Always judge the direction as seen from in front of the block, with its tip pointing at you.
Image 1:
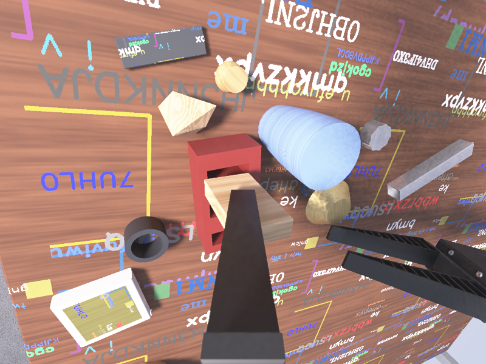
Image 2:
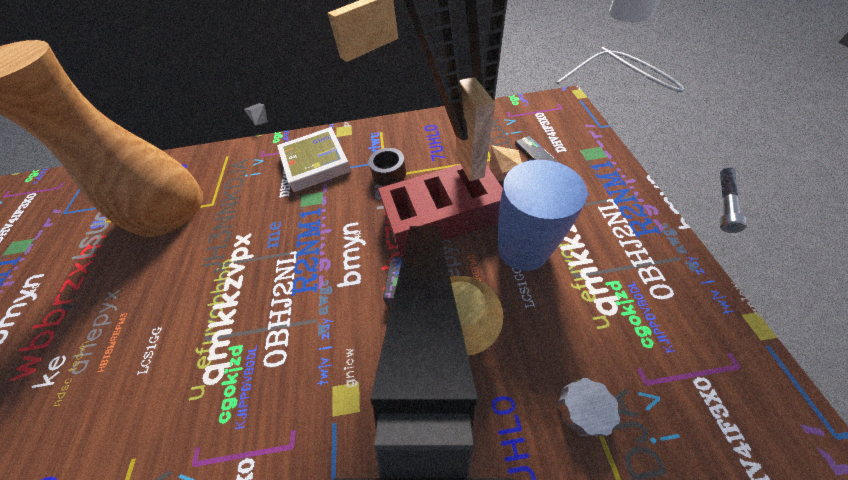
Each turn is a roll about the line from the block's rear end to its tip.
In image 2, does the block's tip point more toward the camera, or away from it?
away
